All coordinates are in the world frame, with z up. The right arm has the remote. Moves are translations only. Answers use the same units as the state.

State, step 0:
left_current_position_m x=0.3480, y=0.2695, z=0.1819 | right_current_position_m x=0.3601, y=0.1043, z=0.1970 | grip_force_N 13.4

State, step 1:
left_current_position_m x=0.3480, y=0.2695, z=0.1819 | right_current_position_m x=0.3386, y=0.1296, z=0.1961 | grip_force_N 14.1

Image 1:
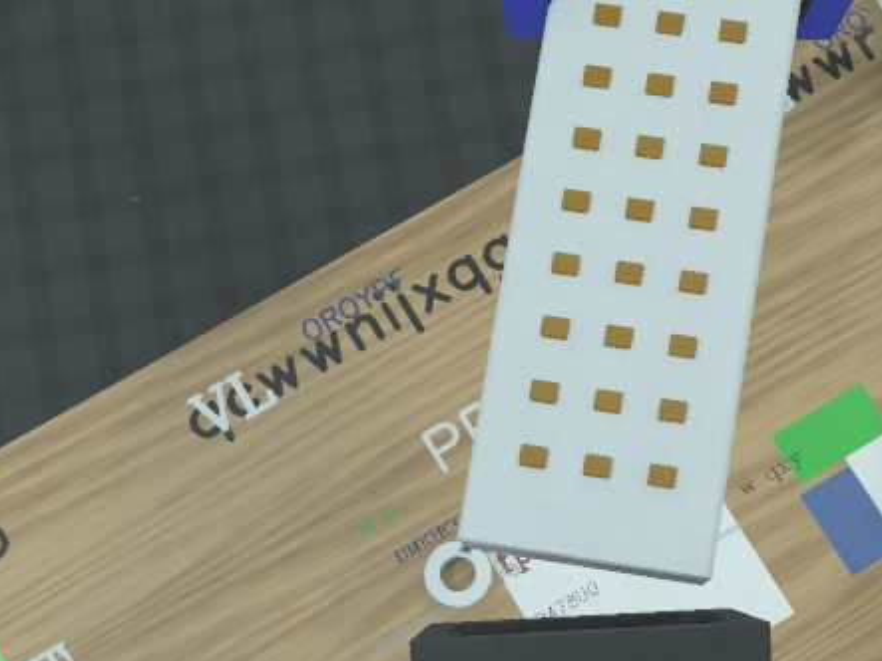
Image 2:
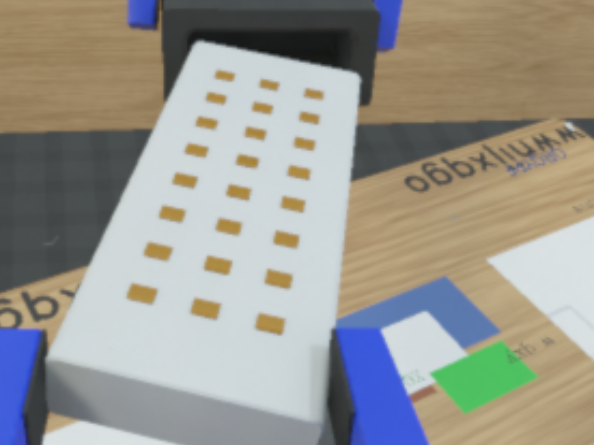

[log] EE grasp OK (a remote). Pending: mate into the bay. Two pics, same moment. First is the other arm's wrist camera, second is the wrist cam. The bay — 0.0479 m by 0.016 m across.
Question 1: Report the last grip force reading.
14.1 N

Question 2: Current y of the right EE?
0.1296
